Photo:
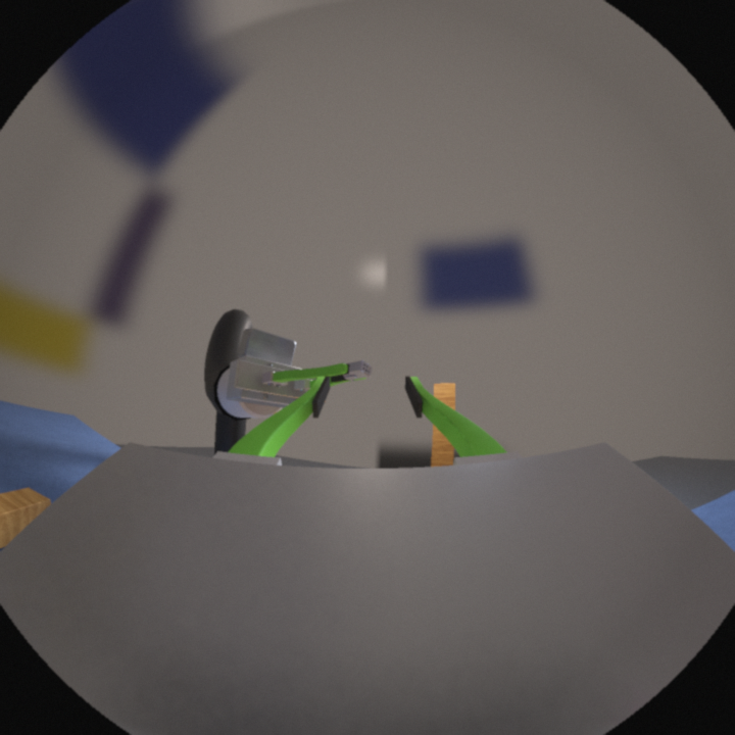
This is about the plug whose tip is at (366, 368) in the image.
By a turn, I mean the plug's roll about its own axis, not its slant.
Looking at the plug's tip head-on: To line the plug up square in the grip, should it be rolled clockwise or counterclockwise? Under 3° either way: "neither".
counterclockwise
